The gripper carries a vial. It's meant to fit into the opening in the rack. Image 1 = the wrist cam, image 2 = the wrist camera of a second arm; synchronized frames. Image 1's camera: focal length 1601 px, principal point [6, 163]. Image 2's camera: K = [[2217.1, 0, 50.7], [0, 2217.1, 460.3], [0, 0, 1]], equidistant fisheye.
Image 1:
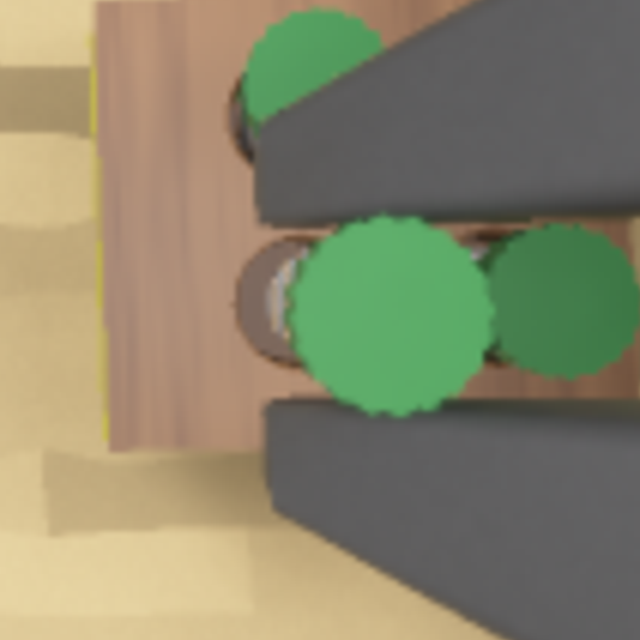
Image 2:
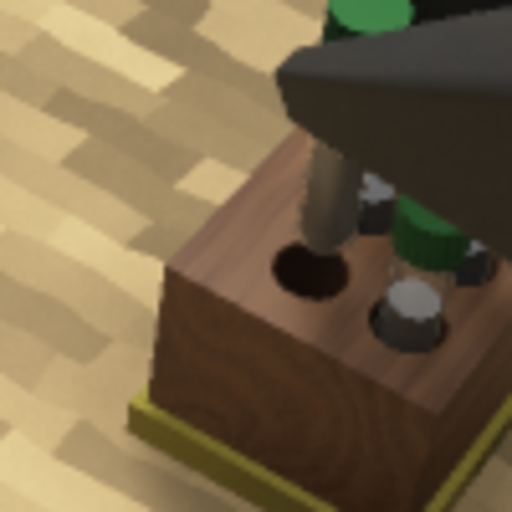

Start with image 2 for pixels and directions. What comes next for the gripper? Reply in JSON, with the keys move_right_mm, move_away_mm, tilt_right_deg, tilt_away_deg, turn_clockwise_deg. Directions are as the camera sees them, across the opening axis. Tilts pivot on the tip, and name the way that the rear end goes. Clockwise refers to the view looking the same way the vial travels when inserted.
{"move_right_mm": -0.8, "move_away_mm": 0.3, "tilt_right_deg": 0, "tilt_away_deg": 0, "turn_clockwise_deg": 0}

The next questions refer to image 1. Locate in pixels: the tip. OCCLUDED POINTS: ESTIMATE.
[321, 303]

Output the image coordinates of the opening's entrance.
[303, 302]

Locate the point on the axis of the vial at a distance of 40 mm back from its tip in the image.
[384, 313]

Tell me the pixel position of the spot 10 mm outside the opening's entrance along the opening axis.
[313, 304]

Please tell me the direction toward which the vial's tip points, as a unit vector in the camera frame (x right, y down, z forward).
[0.10, 0.07, 0.99]

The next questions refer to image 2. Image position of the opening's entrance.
[311, 270]

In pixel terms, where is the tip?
[324, 235]

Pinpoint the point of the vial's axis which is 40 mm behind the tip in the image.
[366, 24]

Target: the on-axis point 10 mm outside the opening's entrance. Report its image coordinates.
[321, 222]

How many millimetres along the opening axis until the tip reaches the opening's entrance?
7.9 mm

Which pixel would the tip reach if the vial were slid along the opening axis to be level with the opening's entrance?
[316, 272]

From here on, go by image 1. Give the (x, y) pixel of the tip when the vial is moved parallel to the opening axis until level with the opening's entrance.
[313, 302]
